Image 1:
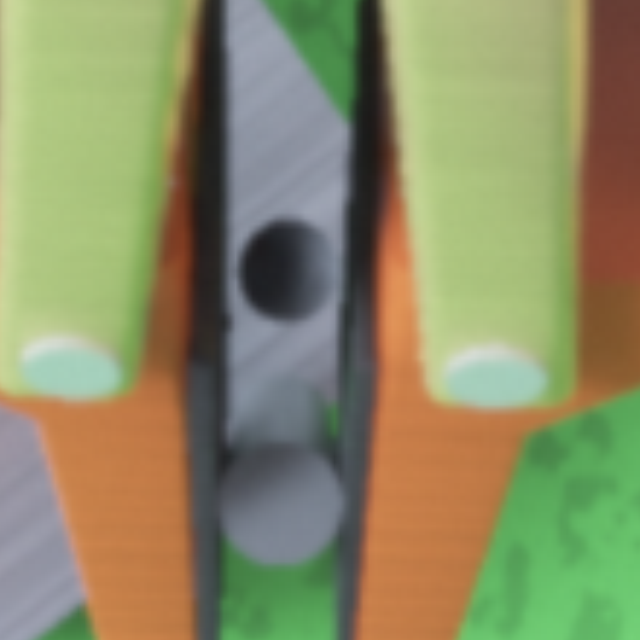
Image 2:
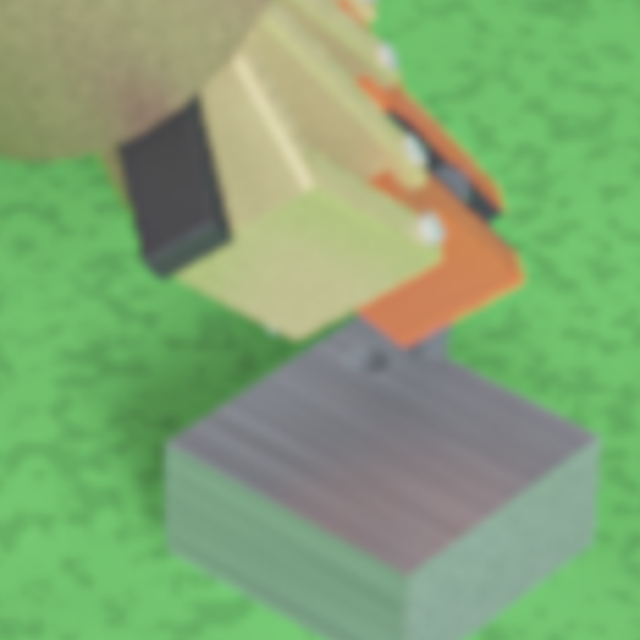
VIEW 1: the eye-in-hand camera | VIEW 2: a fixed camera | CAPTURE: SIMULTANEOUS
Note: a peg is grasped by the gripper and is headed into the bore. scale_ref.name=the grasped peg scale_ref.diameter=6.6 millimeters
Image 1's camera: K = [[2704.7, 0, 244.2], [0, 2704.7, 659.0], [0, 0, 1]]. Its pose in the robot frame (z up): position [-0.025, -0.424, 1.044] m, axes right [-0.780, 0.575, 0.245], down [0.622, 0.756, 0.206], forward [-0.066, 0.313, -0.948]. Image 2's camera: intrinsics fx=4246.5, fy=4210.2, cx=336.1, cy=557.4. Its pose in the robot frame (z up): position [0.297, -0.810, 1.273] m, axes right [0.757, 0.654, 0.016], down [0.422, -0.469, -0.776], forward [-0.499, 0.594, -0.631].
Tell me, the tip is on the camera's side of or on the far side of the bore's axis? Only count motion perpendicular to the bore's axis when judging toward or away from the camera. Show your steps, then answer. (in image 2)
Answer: Image 2: tip at (429, 345), bore at (367, 360)
Image 1: tip at (282, 422), bore at (287, 270)
Let g be the gap along the axis, d the offset away from image 2's camera, and s the offset to the right in image 2
s ≈ 10.0 mm
In image 2 it looks 2.7 mm out along the axis: 0.8 g + 0.59 d - 0.01 s = 2.7
In image 1 it looks 2.3 mm out along the axis: 0.27 g + 0.96 d + 0.01 s = 2.3
Solving: g = 2.3 mm, d = 1.6 mm
Answer: Far side
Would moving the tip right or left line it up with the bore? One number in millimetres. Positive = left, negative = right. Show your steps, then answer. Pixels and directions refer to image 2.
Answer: Tip at (429, 345), bore at (367, 360)
Gap along the axis ≈ 2.2 mm
Pushed straight in, it lands at (428, 356)
Its miss has a component of 61.6 px right
Scale that way ≈ 6.19 px/mm
Offset = 61.6 / 6.19 = 10.0 mm
Answer: +10.0
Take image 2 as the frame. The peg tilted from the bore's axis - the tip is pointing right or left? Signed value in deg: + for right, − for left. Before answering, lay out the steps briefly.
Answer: Tip at (429, 345)
30 mm back along its center line: (443, 225)
If it were straight, that would be at (435, 192)
The difference has a component of 8.8 px right
At about 6.4 px/mm, that's 8.8 / 6.4 = 1.4 mm
Its rear end leans asin(1.4 / 30) = 3° that way, so its tip points left
Answer: -3
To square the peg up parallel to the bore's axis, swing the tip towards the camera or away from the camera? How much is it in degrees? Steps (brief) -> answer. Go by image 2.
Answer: Tip at (429, 345)
30 mm back along its center line: (443, 225)
If it were straight, that would be at (435, 192)
The difference has a component of 27.6 px towards the camera
At about 3.59 px/mm, that's 27.6 / 3.59 = 7.7 mm
Its rear end leans asin(7.7 / 30) = 15° that way, so its tip points away from the camera
Answer: Towards, 15 degrees
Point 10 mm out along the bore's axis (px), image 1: (327, 281)
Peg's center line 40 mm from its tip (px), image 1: (280, 503)
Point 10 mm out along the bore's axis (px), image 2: (368, 310)
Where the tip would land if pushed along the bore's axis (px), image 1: (273, 419)
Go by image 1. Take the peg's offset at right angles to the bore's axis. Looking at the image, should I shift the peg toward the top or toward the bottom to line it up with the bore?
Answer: Shift it toward the top of the image.
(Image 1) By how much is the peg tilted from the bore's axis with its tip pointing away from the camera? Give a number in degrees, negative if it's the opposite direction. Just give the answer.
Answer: +15
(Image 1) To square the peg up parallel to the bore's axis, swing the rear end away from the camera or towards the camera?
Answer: Away
